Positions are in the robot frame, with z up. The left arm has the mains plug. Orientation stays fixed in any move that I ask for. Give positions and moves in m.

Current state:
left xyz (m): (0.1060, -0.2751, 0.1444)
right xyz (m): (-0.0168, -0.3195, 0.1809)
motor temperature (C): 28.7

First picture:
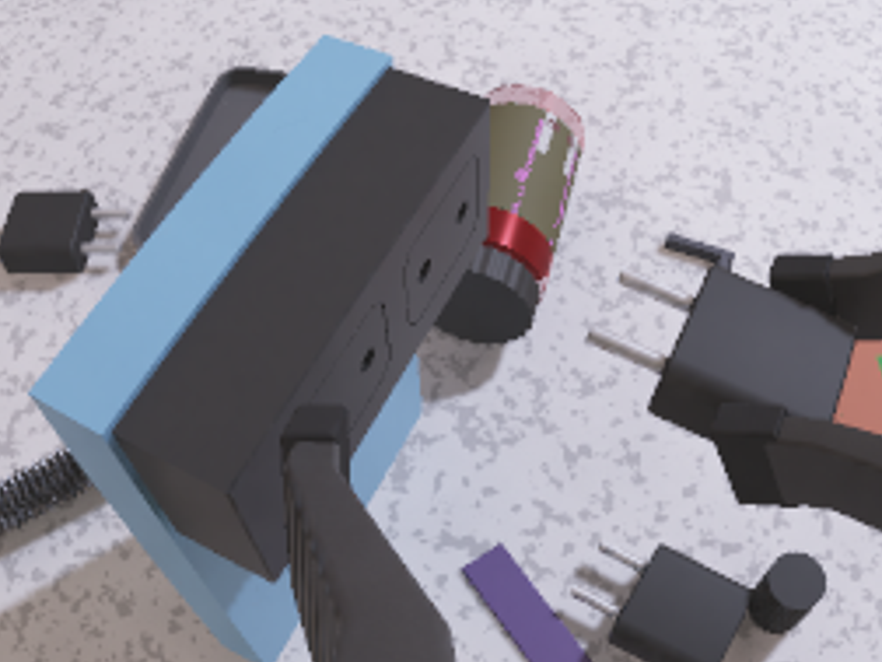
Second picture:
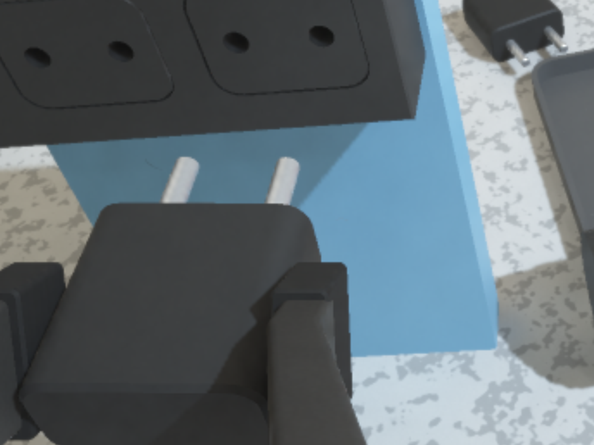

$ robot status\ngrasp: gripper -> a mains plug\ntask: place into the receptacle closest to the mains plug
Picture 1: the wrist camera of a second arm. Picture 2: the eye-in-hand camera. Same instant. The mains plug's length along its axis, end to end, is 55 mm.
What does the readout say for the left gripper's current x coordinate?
0.1060 m
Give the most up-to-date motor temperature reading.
28.7 C
